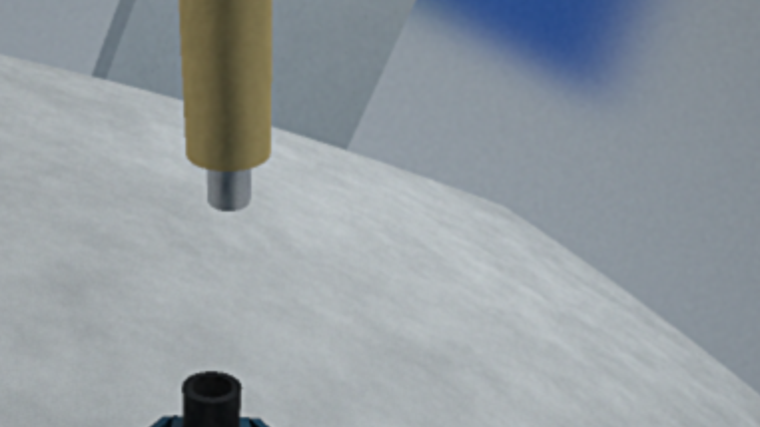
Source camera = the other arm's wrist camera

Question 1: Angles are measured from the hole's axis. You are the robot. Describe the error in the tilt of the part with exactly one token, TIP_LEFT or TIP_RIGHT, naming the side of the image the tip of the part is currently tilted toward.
TIP_RIGHT

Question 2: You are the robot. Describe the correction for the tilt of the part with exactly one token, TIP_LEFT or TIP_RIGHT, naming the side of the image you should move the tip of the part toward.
TIP_LEFT

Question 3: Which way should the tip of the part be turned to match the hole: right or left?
Left

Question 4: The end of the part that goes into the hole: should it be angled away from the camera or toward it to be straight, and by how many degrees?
Toward the camera, 12°

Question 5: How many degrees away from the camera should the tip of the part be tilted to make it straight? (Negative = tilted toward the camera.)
-12°

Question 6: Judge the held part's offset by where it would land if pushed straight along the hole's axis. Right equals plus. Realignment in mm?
-1.7 mm

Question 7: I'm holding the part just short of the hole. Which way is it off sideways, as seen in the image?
Right.

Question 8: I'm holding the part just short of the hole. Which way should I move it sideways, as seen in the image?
Left.
